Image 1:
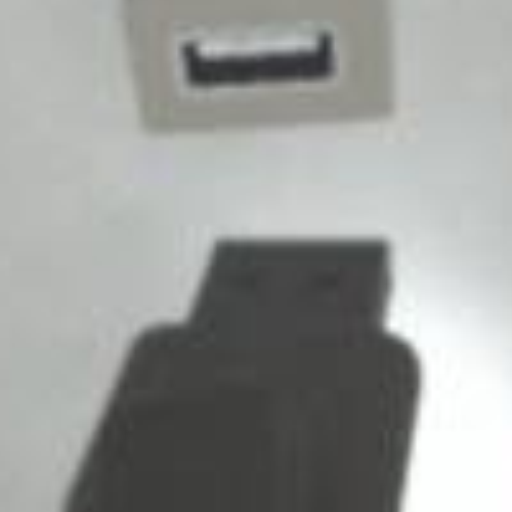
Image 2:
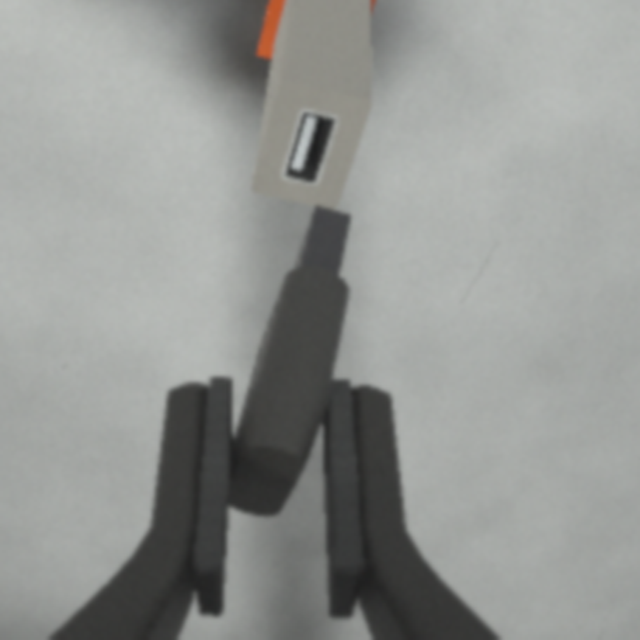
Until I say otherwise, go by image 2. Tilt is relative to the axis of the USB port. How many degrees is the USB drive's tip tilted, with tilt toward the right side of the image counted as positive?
6.8°
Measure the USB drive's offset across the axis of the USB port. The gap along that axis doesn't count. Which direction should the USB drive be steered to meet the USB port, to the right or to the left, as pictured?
It should be steered to the left.
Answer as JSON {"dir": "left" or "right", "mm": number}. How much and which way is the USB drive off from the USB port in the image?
{"dir": "right", "mm": 2.5}
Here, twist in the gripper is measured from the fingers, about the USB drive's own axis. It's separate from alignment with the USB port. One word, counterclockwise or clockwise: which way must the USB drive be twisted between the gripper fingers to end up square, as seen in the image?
counterclockwise
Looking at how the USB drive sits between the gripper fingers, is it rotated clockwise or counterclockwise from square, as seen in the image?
Clockwise
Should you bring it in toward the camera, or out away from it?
Out away from it
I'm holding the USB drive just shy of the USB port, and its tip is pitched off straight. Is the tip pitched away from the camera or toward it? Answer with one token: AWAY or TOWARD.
TOWARD
